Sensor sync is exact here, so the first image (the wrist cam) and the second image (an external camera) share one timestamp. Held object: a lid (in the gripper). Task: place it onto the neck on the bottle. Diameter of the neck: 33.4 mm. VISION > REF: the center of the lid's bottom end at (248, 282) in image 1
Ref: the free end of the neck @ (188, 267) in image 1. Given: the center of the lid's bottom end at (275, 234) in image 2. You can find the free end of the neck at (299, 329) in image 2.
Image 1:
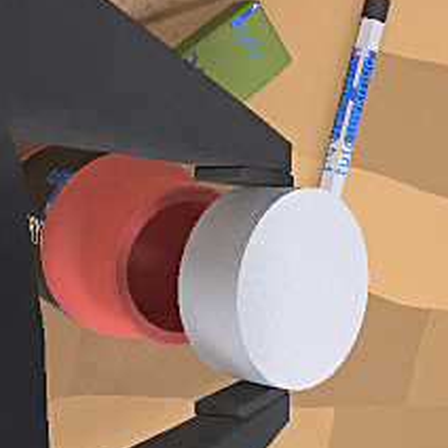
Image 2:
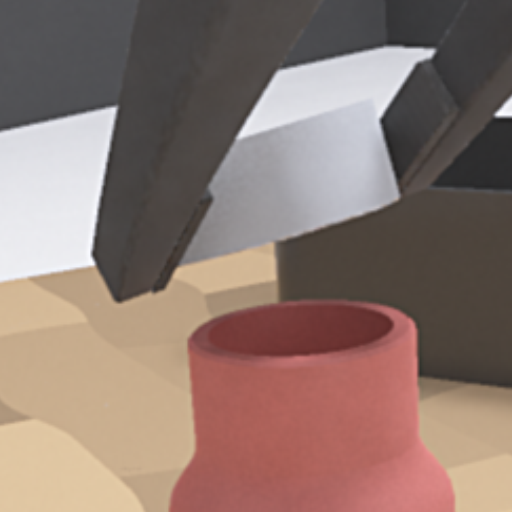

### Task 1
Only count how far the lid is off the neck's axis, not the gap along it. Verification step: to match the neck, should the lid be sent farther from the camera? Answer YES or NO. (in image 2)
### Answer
NO
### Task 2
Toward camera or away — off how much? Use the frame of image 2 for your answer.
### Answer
6.0 mm away from the camera.
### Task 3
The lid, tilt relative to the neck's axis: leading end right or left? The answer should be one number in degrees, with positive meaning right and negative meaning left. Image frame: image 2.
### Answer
12
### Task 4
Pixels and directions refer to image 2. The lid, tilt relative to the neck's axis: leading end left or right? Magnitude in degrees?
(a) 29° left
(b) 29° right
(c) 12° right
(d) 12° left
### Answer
c
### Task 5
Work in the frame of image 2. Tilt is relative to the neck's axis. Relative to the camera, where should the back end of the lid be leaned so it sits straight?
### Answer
Toward the camera
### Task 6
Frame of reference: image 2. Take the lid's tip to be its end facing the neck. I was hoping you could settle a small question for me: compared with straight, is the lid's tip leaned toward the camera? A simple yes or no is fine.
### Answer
Yes
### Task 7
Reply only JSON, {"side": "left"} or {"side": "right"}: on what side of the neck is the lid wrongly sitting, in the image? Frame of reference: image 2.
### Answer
{"side": "left"}
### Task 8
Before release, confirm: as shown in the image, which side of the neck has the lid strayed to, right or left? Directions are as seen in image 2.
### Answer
Left
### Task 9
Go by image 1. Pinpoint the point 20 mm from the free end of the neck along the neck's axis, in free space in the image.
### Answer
(238, 287)
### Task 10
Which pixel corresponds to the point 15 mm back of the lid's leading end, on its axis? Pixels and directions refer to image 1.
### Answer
(307, 289)
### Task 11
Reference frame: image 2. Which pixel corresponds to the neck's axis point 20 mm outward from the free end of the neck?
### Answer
(292, 196)
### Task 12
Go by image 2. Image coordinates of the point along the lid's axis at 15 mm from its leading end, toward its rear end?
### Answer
(247, 137)
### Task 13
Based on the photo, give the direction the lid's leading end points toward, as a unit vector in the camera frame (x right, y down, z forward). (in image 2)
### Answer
[0.29, 0.95, 0.12]
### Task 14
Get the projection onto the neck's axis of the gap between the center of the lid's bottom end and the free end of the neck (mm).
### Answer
13.1 mm
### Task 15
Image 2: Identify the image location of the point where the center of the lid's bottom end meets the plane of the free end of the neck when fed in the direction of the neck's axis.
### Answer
(280, 319)
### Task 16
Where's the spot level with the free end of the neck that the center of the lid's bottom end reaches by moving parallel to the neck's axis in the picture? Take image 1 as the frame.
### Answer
(216, 269)
